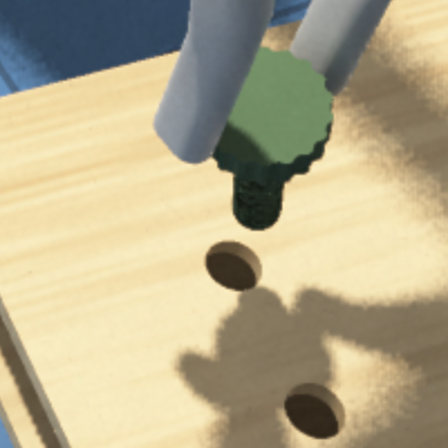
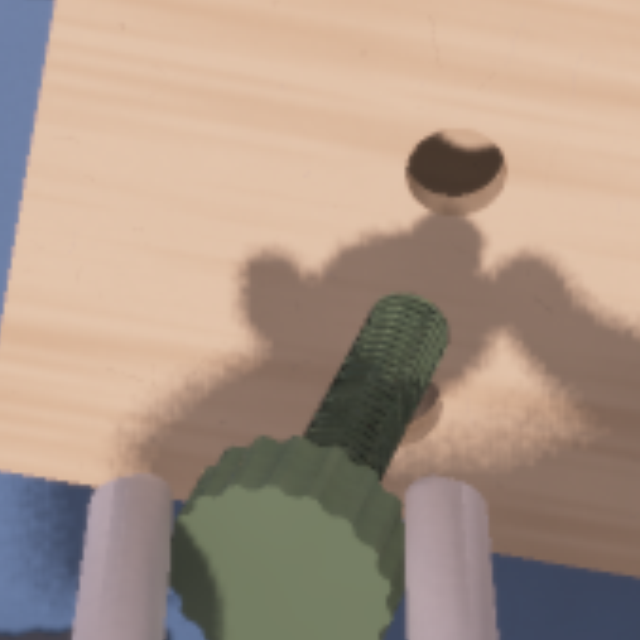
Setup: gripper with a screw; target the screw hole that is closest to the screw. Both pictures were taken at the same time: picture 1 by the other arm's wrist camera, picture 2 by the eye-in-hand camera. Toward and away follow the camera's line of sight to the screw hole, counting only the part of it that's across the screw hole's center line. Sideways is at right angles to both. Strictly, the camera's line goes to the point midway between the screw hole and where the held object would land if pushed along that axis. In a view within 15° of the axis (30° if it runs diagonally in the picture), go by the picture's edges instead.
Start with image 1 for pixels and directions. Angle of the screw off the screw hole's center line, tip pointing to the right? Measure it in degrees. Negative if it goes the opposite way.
8
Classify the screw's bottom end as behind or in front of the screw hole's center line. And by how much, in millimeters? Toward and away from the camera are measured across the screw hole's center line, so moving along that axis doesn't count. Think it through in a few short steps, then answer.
Image 1: tip at (256, 209), screw hole at (233, 265)
Image 2: tip at (409, 327), screw hole at (456, 172)
Let g be the gap along the axis, d the offset away from image 1's camera, and s the offset to the right in image 1
s ≈ -0.6 mm
In image 1 it looks 7.4 mm out along the axis: 0.56 g + 0.83 d = 7.4
In image 2 it looks 10.4 mm out along the axis: 0.49 g - 0.34 d + 0.8 s = 10.4
Solving: g = 19.3 mm, d = -4.1 mm
=> 4.1 mm in front
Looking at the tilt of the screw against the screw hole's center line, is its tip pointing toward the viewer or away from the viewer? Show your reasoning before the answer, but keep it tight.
Tip at (256, 209)
20 mm back along its center line: (261, 142)
If it were straight, that would be at (303, 117)
The difference has a component of 35.3 px toward the viewer
At about 6.9 px/mm, that's 35.3 / 6.9 = 5.1 mm
Its rear end leans asin(5.1 / 20) = 15° that way, so its tip points away from the viewer
=> away
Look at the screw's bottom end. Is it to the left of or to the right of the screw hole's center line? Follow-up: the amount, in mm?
0.6 mm left
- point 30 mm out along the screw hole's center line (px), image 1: (298, 139)
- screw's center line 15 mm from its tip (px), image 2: (347, 448)
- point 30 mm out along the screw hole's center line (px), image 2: (474, 398)
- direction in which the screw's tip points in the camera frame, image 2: [0.30, -0.49, 0.82]
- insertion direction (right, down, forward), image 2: [0.01, -0.51, 0.86]
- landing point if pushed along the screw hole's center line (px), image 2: (403, 189)
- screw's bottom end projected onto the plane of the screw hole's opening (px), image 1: (217, 286)
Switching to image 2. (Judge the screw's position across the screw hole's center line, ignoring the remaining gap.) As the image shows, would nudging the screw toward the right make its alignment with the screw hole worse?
No
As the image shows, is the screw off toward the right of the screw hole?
No
